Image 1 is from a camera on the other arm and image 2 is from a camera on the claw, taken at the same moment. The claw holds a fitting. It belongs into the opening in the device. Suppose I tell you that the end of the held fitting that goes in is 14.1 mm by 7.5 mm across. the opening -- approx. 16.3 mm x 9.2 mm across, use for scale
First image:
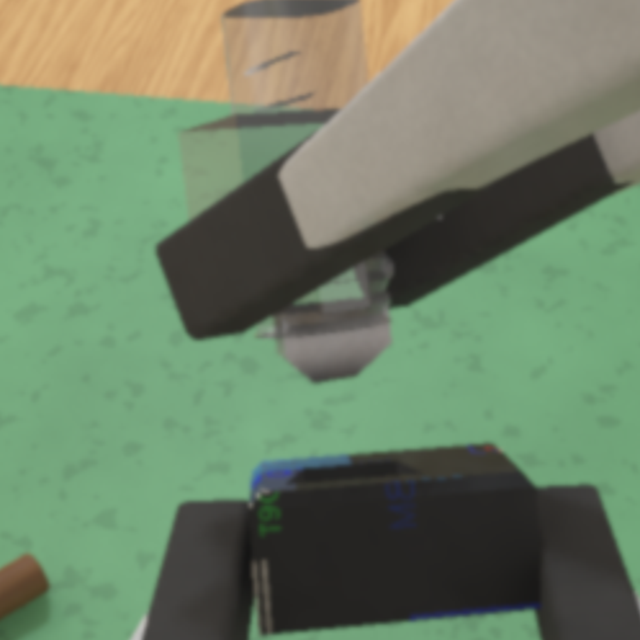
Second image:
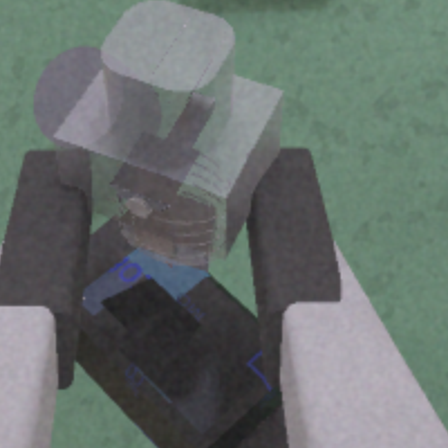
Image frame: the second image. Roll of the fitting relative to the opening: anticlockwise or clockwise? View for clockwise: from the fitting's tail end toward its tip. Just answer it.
anticlockwise

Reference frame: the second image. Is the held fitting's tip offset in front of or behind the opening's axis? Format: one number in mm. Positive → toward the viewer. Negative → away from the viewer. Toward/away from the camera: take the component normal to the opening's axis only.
-5.3

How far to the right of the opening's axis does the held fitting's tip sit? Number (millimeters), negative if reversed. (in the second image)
3.4

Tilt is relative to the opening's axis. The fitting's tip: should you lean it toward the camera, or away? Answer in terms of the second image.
away
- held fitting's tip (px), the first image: (330, 379)
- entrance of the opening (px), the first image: (352, 471)
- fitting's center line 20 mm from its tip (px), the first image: (312, 215)
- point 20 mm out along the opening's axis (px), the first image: (341, 303)
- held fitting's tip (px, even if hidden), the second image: (175, 251)
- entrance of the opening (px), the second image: (154, 317)
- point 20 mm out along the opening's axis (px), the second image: (153, 246)
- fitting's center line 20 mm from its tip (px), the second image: (172, 168)
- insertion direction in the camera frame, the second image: [-0.02, 0.68, 0.73]
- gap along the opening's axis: 10.4 mm
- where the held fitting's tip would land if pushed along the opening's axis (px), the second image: (175, 288)
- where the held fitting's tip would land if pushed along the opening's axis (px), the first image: (336, 462)
